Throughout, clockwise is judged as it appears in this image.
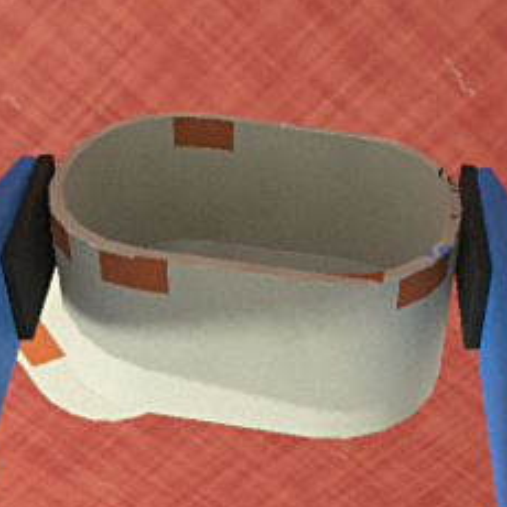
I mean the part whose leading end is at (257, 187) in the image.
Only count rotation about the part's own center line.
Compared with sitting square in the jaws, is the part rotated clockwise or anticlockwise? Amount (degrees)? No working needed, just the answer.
9° clockwise
